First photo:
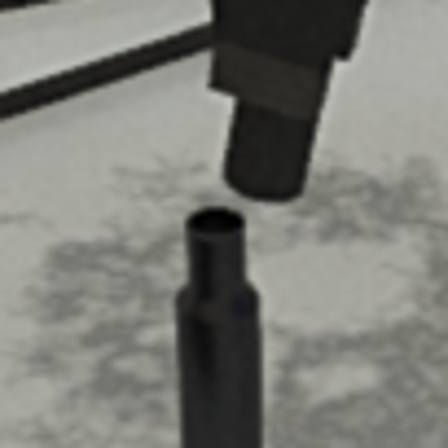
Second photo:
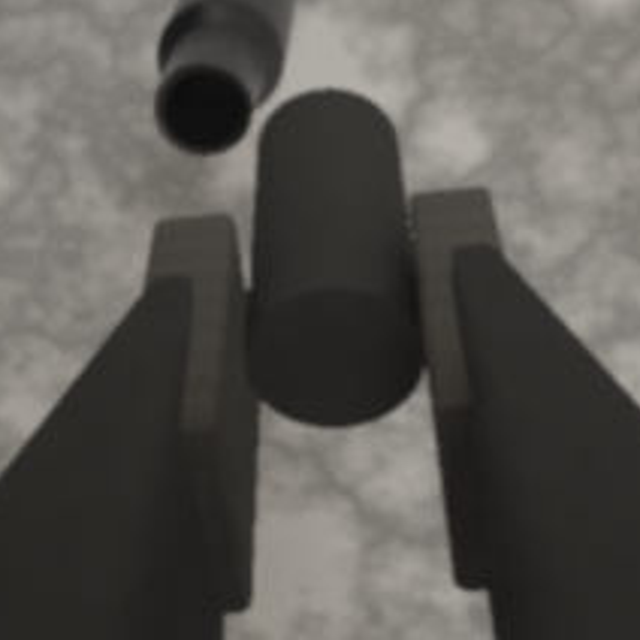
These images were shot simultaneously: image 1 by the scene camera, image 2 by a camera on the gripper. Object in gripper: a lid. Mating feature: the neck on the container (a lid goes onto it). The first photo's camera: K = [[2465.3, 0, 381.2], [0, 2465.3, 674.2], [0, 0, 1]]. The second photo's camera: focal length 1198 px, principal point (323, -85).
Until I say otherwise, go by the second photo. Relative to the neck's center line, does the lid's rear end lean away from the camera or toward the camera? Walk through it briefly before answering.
If it were straight, the lid would be seen about 24° from end-on
It's seen about 34° from end-on
Its rear end leans 34 - 24 = 10° away from the camera, so its leading end points toward the camera
Answer: away
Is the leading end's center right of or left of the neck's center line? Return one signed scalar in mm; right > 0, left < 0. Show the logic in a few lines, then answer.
Leading end at (327, 147), neck at (203, 110)
Gap along the axis ≈ 1.5 mm
Pushed straight on, it lands at (328, 141)
Its miss has a component of 128.9 px right
Scale that way ≈ 9.14 px/mm
Offset = 128.9 / 9.14 = 14.1 mm
Answer: 14.1
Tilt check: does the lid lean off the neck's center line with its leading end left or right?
left
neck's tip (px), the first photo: (215, 222)
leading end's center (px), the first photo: (262, 180)
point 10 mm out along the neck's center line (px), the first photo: (213, 172)
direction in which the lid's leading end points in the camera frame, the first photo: [-0.20, 0.71, 0.68]
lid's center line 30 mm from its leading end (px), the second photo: (334, 348)
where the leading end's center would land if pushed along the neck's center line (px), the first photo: (263, 187)
